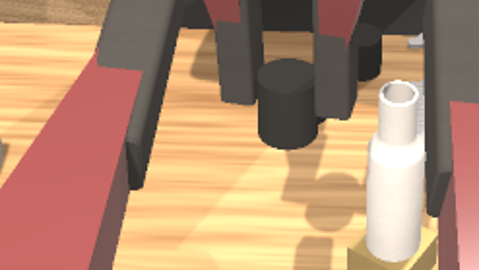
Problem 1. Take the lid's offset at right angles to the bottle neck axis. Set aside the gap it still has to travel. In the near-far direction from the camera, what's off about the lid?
It's too near the camera.
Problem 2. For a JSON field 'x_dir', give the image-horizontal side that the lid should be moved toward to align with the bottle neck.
right
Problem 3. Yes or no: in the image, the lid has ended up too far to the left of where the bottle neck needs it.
Yes
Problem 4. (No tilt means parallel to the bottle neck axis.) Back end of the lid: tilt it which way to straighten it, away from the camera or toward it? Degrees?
Toward the camera, 5°
